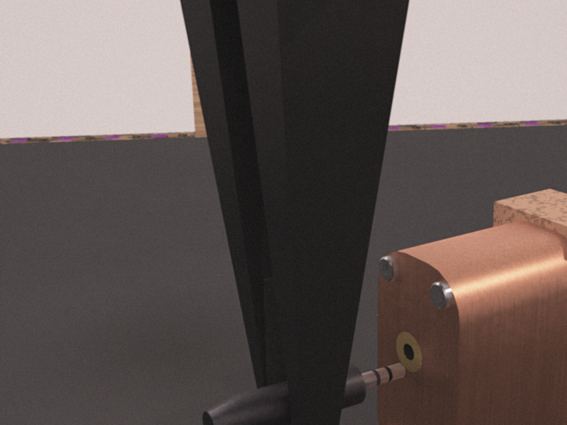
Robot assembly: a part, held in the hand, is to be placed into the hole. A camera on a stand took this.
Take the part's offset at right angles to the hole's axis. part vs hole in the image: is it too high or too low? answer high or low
low
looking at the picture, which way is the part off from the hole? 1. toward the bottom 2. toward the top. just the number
1
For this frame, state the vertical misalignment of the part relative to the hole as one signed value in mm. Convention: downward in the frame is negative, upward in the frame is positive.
-3.5 mm
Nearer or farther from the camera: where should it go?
nearer
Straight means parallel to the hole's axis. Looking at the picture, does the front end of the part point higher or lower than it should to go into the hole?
lower
